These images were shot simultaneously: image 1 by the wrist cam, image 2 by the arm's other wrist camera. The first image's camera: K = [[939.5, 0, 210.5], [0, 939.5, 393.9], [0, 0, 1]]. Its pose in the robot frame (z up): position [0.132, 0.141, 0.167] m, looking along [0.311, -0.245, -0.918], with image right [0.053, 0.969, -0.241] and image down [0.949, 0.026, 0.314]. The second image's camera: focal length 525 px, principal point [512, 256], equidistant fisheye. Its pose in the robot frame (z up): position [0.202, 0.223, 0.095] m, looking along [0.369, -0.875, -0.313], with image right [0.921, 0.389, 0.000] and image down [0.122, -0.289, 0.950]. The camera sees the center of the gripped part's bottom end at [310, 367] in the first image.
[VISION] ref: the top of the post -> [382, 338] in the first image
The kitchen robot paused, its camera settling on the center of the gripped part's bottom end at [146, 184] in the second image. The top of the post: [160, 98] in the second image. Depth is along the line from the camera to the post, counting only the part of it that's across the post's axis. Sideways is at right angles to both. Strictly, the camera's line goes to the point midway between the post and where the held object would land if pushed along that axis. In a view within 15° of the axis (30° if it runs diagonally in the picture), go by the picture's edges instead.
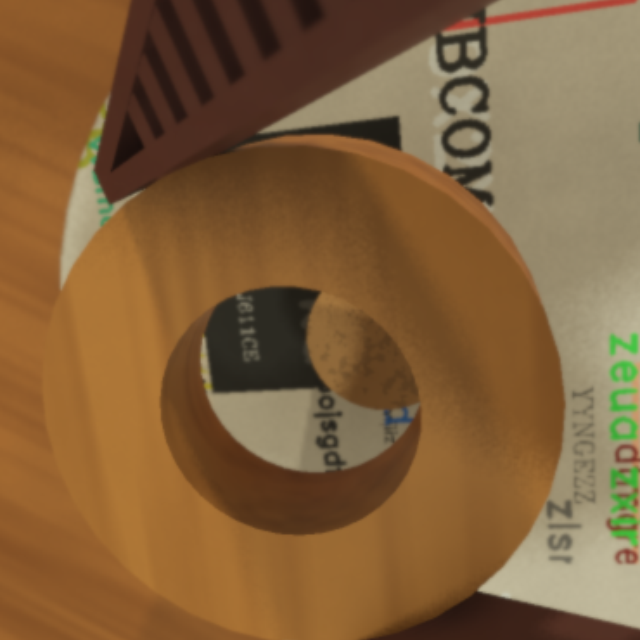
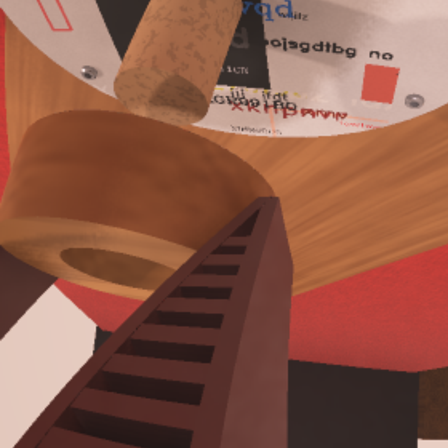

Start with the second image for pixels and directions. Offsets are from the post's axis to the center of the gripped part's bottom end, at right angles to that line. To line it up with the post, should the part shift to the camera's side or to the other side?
the camera's side
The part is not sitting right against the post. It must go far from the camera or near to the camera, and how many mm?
Near to the camera, by 7 mm.
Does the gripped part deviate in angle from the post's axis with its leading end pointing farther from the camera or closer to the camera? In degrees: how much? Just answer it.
0.0°
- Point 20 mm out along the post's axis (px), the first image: [370, 381]
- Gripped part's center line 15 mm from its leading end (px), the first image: [291, 406]
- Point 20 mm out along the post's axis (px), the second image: [131, 190]
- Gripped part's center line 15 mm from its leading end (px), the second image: [129, 256]
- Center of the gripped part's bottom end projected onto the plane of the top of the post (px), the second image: [165, 118]
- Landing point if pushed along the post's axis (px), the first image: [326, 336]
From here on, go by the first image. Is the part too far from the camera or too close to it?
Too far from the camera, by 3 mm.
